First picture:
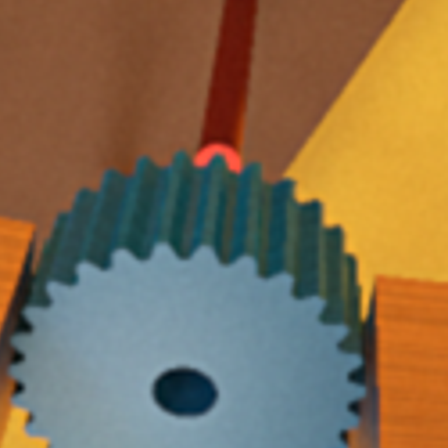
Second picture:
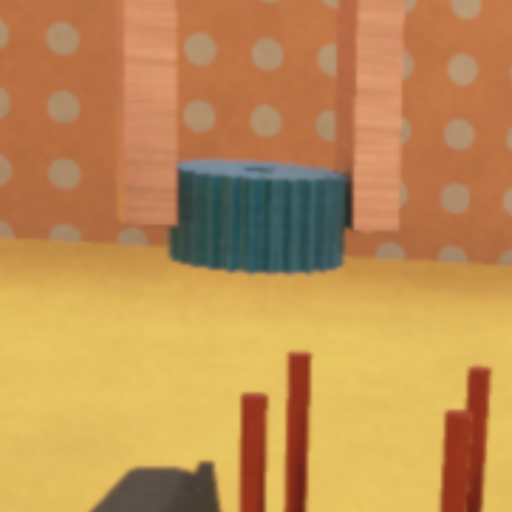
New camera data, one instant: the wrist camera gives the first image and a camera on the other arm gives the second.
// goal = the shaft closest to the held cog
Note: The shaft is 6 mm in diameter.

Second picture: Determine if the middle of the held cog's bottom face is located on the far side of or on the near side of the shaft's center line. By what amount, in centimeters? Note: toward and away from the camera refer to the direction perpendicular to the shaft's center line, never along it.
Far side, 0.03 cm
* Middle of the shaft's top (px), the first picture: (218, 164)
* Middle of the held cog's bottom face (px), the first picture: (199, 290)
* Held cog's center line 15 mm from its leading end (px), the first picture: (188, 369)
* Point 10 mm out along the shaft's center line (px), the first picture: (212, 202)
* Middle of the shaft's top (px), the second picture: (254, 395)
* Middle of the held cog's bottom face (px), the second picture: (257, 260)
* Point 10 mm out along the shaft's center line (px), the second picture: (255, 350)
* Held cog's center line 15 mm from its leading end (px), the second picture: (258, 188)
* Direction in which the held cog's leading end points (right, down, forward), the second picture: [-0.08, 0.96, 0.26]
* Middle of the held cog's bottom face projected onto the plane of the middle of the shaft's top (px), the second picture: (254, 394)
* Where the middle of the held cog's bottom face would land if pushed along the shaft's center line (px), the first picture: (217, 166)
